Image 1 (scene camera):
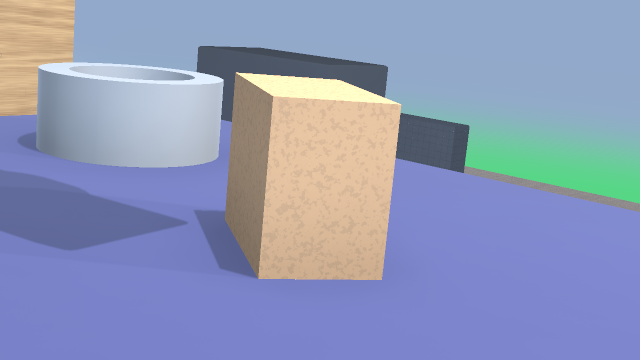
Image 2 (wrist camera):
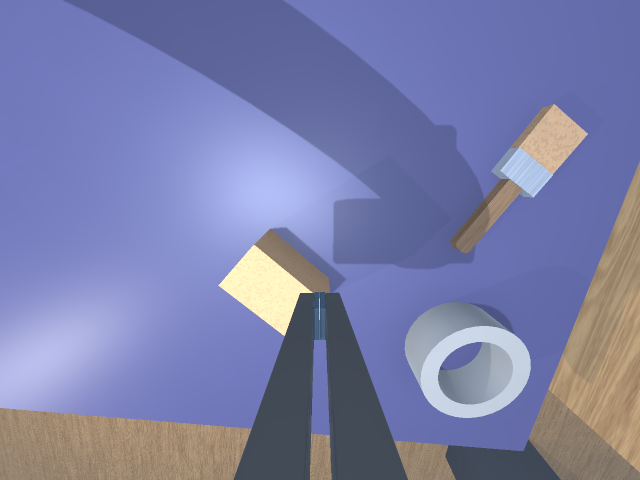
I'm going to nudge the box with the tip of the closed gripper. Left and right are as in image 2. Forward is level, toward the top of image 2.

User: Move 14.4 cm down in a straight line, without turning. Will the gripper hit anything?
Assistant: No
